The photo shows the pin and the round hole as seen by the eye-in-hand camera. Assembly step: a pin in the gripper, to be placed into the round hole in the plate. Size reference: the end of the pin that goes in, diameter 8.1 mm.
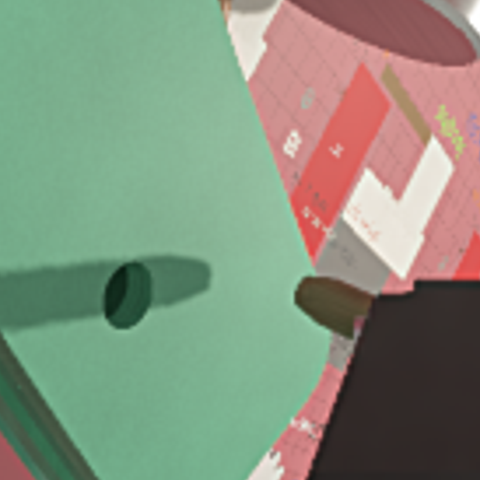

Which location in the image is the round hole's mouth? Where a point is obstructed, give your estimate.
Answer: (128, 295)

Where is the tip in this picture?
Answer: (304, 291)

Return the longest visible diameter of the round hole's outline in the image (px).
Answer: 70 px

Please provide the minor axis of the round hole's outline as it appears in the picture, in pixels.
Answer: 47 px

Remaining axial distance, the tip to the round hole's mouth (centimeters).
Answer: 0.98 cm

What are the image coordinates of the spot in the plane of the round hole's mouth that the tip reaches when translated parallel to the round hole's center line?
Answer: (258, 277)

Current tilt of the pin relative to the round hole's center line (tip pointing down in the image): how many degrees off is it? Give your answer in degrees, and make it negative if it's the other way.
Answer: -7

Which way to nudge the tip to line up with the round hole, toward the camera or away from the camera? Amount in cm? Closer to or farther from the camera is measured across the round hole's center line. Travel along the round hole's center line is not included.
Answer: Toward, 2.89 cm

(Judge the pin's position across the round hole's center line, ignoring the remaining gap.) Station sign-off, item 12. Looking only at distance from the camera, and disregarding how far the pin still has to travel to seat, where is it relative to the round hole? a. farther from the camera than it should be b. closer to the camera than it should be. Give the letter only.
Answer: a

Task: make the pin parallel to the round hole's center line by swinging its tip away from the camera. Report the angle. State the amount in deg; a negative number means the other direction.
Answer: 4
